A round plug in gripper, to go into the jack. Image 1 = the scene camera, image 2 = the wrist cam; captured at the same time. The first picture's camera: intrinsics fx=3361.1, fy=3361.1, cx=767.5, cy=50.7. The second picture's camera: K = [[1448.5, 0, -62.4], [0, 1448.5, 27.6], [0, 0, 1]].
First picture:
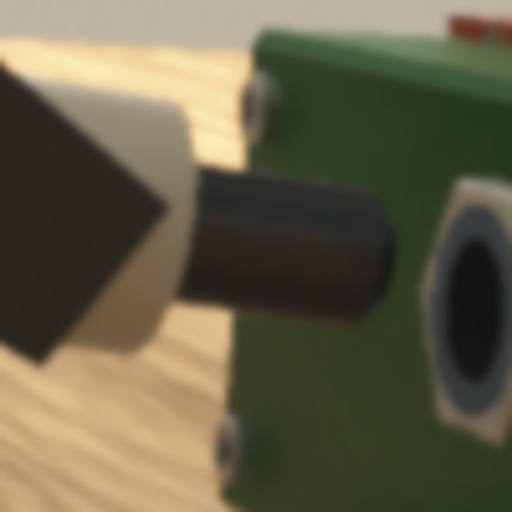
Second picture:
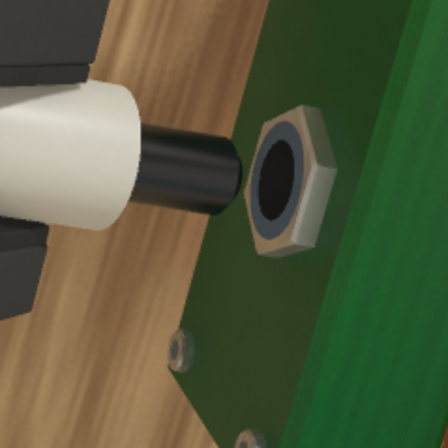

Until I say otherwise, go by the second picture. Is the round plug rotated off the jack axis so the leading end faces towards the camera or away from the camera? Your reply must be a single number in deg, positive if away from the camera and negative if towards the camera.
7
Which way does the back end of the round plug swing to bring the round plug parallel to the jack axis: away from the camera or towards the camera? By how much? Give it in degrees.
7° away
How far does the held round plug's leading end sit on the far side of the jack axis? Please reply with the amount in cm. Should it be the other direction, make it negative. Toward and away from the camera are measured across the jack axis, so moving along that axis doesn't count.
-0.27
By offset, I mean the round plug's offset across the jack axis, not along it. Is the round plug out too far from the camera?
No
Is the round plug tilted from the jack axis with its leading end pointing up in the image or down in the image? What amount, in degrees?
0°
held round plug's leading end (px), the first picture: [376, 262]
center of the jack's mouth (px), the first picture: [474, 310]
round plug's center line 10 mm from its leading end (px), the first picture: [214, 237]
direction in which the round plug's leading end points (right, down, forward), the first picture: [0.86, 0.18, 0.47]
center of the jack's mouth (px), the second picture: [276, 180]
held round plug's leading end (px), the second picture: [227, 177]
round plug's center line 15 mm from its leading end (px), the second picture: [97, 155]
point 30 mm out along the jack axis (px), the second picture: [5, 131]
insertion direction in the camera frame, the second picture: [0.97, 0.18, 0.18]
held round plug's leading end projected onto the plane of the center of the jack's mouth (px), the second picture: [285, 187]
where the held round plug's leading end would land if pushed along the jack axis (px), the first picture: [477, 264]
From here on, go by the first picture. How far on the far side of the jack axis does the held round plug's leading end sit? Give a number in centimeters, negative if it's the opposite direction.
-0.03
